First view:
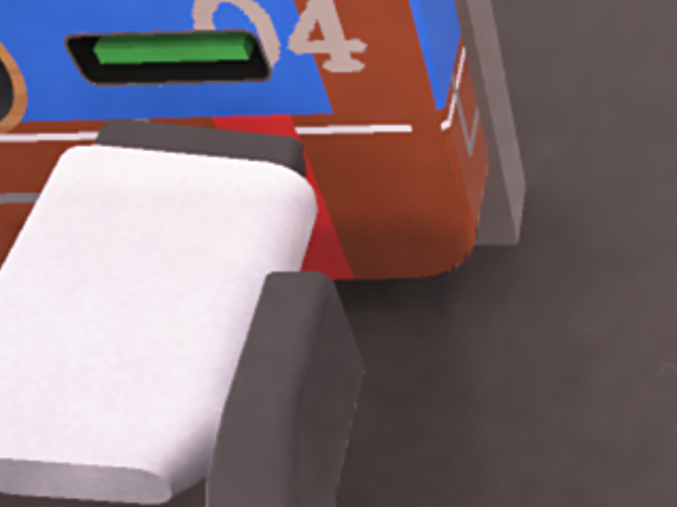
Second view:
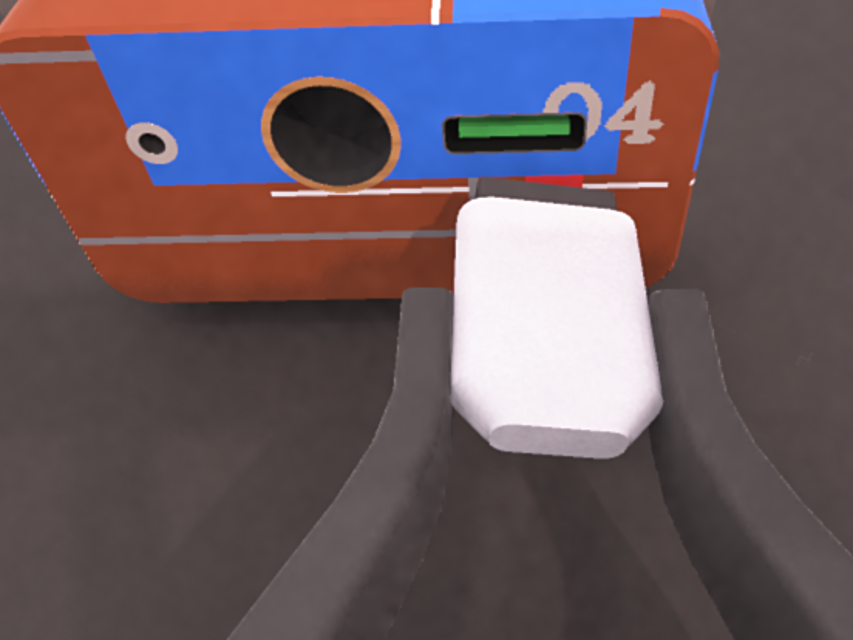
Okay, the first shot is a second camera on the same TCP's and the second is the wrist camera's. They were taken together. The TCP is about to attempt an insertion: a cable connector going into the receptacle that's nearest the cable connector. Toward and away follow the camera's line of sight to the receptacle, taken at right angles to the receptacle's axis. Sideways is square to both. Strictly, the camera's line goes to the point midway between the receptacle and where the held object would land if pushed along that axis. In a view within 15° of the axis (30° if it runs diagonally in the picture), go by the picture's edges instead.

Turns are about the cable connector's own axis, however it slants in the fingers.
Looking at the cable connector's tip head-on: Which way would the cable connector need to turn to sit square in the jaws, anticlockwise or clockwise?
clockwise
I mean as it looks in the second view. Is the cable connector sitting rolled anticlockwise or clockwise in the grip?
clockwise
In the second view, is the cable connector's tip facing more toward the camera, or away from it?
away
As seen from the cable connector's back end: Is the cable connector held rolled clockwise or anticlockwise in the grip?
clockwise
